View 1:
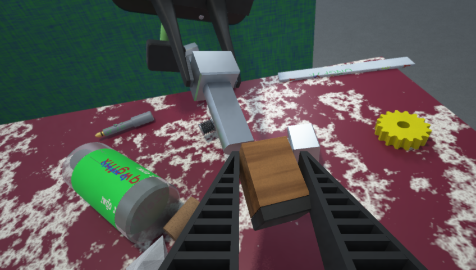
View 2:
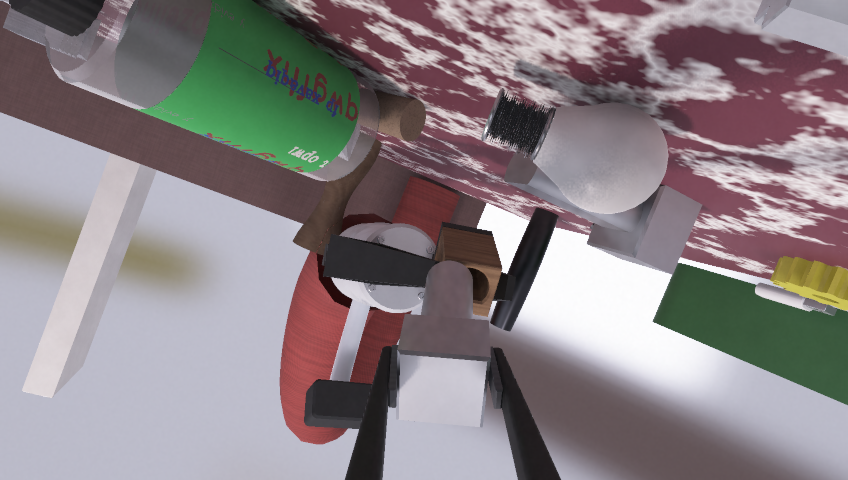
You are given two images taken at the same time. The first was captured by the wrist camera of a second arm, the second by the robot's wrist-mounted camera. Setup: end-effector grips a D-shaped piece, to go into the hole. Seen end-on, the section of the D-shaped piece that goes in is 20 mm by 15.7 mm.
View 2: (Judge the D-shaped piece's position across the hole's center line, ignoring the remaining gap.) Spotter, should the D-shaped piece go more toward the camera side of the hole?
No
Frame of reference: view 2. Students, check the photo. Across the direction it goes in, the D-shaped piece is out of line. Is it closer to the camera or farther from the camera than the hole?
Closer
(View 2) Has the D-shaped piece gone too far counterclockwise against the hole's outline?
Yes
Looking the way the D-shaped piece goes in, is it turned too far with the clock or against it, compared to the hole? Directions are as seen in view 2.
Against it
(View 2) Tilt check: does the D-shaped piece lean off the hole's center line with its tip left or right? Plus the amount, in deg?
5° right
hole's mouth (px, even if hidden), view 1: [259, 150]
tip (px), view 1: [239, 146]
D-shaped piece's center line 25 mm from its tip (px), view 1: [226, 113]
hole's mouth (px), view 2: [467, 288]
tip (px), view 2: [449, 281]
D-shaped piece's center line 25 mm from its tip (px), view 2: [447, 313]
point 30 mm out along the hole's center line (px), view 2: [472, 327]
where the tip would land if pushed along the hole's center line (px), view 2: [448, 273]
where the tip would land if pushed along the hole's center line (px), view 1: [242, 157]
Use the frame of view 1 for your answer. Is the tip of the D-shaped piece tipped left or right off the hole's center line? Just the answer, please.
right
